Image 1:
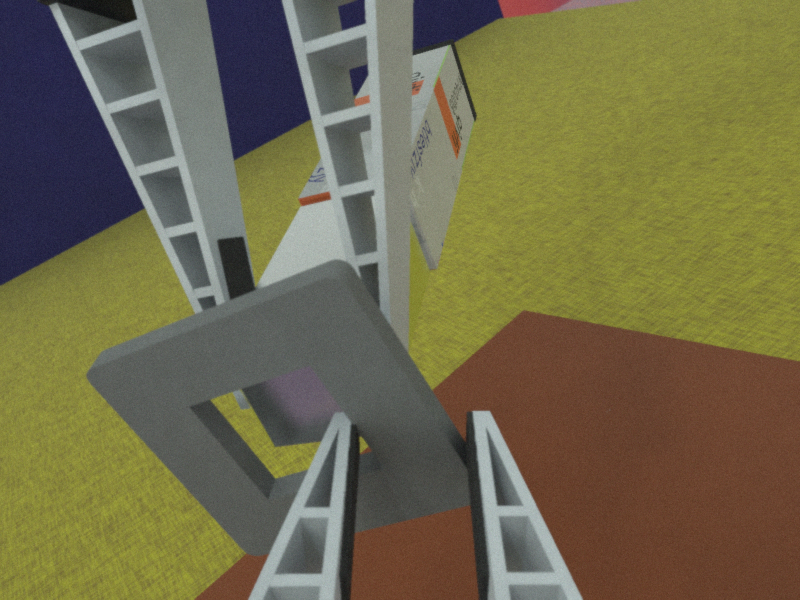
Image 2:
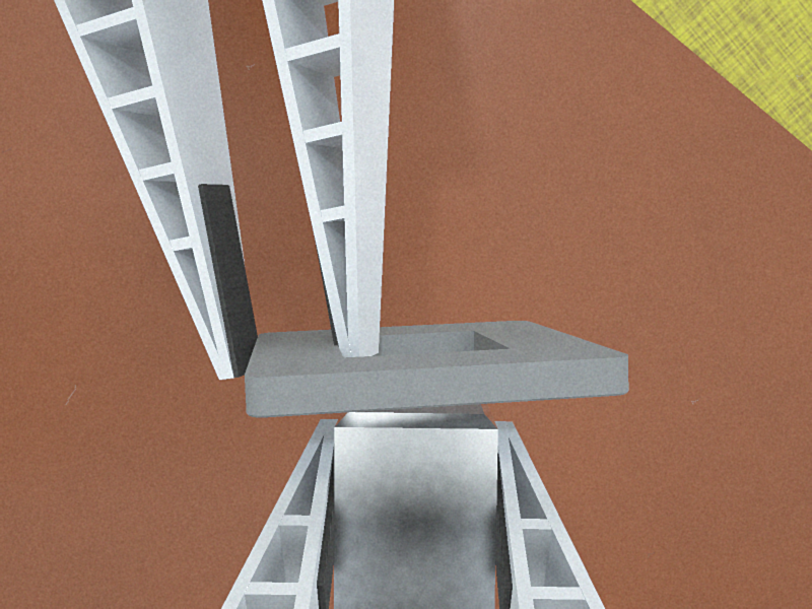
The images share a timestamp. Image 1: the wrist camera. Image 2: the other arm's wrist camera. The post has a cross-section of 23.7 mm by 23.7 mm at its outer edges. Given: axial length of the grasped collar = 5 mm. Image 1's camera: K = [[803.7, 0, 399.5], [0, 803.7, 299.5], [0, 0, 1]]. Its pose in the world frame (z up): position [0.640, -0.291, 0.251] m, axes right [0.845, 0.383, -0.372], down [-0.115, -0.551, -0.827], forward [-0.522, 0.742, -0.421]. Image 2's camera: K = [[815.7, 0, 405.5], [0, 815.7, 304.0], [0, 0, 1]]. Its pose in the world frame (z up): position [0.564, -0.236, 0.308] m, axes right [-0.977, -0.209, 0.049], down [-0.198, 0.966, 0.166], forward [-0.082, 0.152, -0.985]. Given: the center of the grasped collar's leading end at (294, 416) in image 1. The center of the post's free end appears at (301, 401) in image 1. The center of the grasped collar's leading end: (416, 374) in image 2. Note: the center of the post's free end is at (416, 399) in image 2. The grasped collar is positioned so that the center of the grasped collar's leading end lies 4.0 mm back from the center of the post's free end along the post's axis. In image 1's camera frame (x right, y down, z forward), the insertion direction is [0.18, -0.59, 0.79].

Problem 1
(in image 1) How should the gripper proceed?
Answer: Twist the grasped collar 9° clockwise, as seen from its rear end. Then push it straight on.

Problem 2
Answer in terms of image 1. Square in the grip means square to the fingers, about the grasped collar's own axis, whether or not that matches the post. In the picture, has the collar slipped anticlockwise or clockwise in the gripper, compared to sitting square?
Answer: anticlockwise

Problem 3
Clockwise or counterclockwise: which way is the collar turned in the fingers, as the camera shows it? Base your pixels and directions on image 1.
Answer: counterclockwise
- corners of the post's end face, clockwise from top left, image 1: (228, 367), (331, 350), (372, 435), (275, 447)
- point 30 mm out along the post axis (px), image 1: (245, 540)
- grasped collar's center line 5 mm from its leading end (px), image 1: (287, 437)
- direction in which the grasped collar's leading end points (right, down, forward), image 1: [0.14, -0.58, 0.80]
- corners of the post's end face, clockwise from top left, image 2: (358, 387), (475, 389), (484, 414), (348, 412)
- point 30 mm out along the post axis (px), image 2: (418, 210)
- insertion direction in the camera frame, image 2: [-0.01, 1.00, 0.08]
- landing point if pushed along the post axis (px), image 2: (416, 400)
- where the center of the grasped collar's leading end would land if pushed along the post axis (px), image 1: (301, 400)
